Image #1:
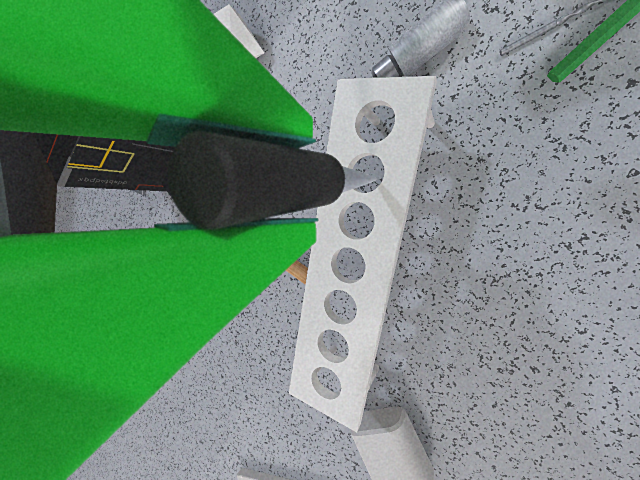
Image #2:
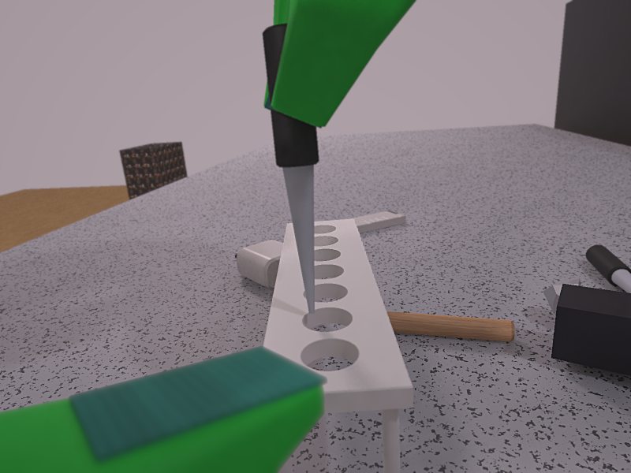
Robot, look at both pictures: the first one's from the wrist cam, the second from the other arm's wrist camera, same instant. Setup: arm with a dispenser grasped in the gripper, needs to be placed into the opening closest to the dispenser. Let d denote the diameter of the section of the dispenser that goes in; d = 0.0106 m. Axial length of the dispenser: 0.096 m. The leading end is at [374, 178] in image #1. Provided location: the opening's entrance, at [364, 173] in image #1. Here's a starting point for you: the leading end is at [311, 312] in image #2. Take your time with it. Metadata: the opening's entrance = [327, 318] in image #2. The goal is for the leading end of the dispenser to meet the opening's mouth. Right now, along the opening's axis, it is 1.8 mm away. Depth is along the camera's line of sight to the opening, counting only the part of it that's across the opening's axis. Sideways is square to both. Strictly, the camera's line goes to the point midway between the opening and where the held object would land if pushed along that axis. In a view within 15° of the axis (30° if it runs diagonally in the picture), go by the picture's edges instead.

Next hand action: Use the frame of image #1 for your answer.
Swing the dispenser's tail end 5° toward the top of the picture, pivoting on its leading end. Shift the dispenser 5.7 mm to the far side. Then push it straight in.
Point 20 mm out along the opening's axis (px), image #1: [349, 168]
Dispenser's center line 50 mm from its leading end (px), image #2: [298, 174]
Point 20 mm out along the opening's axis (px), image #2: [323, 267]
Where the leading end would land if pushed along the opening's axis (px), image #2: [312, 317]
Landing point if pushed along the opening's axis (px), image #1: [375, 179]
